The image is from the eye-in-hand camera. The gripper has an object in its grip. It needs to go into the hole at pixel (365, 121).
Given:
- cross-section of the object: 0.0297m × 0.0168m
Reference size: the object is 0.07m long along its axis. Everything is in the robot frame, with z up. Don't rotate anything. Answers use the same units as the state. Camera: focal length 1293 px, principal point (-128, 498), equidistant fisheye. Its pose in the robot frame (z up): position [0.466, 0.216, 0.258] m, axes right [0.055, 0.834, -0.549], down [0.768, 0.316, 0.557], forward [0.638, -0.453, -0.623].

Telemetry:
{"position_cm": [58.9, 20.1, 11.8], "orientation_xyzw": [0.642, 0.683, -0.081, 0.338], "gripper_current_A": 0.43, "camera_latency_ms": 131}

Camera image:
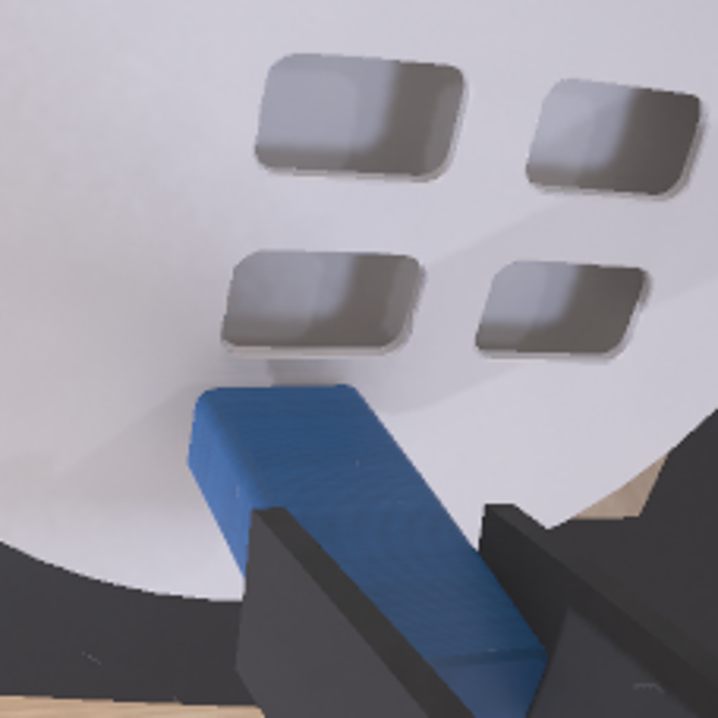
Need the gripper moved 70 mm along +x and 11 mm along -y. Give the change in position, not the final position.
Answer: [7.0, -1.1, 0.0]

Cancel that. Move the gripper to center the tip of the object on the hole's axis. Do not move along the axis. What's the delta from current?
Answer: [-5.4, 0.8, -0.3]
